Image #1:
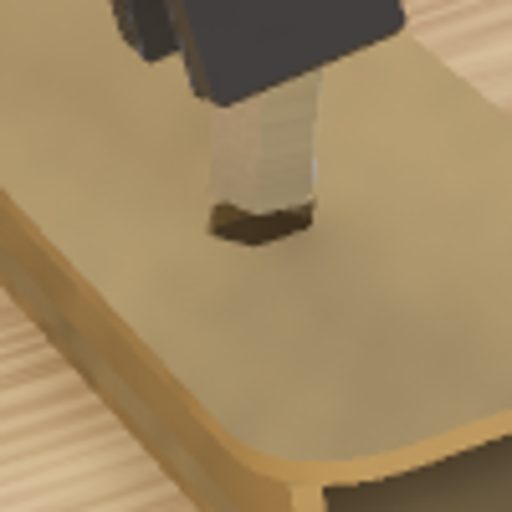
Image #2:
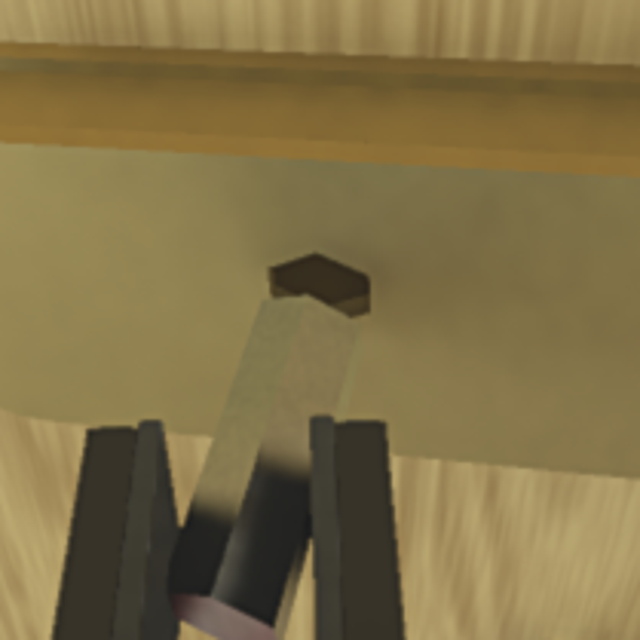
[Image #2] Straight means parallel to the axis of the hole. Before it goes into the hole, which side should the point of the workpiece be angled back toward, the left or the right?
It should be angled back toward the left.
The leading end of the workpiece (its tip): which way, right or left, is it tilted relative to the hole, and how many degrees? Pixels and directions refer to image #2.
Right, 9°
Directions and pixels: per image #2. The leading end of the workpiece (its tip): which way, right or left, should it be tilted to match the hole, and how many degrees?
Left, 9°
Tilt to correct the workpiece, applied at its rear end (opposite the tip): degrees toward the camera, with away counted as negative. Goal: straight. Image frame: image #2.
8°
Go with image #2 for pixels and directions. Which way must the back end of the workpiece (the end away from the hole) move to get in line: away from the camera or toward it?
Toward it
